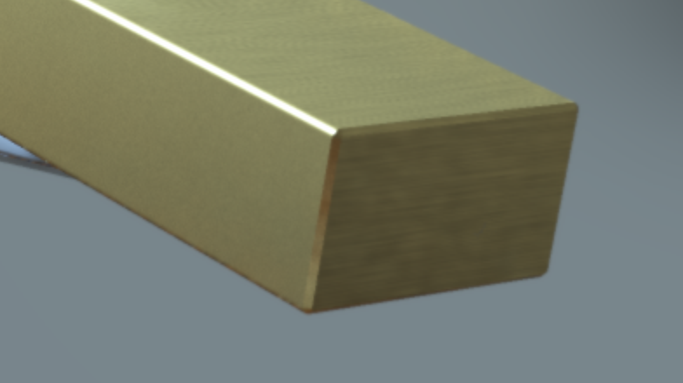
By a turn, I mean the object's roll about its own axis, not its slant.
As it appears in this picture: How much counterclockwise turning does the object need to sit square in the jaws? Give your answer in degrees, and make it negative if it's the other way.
-23
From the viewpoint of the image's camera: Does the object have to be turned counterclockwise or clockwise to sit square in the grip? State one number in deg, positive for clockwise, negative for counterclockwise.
23
